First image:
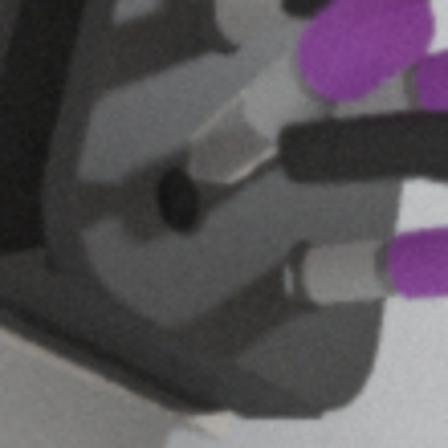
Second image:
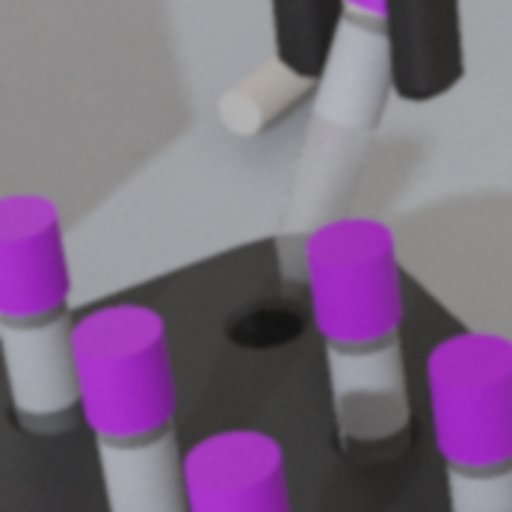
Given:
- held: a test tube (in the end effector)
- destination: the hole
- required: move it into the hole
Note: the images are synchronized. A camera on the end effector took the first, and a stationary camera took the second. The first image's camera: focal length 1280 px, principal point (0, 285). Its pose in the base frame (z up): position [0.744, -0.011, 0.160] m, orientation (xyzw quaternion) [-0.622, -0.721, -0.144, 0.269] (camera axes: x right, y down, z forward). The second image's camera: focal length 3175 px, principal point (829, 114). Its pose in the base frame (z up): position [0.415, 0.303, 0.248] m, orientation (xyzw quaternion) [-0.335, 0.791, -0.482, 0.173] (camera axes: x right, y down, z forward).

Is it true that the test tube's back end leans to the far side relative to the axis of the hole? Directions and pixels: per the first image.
No
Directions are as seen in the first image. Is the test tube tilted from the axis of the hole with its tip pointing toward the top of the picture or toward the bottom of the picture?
Down
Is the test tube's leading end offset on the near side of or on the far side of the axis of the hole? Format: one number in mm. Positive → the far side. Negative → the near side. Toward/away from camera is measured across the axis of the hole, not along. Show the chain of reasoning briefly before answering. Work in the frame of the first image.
The first image: tip at (196, 171), hole at (183, 198)
The second image: tip at (291, 294), hole at (266, 323)
Let g be the gap along the axis, d the offset away from the first image's camera, and s the offset downward in the first image
s ≈ -3.3 mm
In the first image it looks 2.4 mm out along the axis: 0.76 g + 0.65 d + 0.01 s = 2.4
In the second image it looks 3.1 mm out along the axis: 0.82 g - 0.46 d + 0.33 s = 3.1
Solving: g = 4.4 mm, d = -1.3 mm
Answer: -1.3
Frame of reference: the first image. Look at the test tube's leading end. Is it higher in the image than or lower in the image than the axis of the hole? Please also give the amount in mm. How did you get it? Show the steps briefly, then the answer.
Tip at (196, 171), hole at (183, 198)
Gap along the axis ≈ 4.3 mm
Pushed straight in, it lands at (172, 176)
Its miss has a component of 24.1 px toward the top of the picture
Scale that way ≈ 7.31 px/mm
Offset = 24.1 / 7.31 = 3.3 mm
Answer: Higher, 3.3 mm
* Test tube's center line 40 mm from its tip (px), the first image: (344, 54)
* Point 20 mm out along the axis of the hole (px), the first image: (303, 176)
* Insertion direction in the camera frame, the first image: [-0.65, 0.09, 0.76]
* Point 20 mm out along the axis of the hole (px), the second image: (246, 189)
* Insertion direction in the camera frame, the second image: [0.03, 0.85, 0.53]
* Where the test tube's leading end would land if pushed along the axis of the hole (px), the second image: (295, 322)
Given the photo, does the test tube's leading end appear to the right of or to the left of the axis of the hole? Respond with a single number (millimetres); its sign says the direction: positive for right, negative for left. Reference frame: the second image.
3.5
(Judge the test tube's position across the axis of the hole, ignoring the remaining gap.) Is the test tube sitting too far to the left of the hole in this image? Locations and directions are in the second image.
No
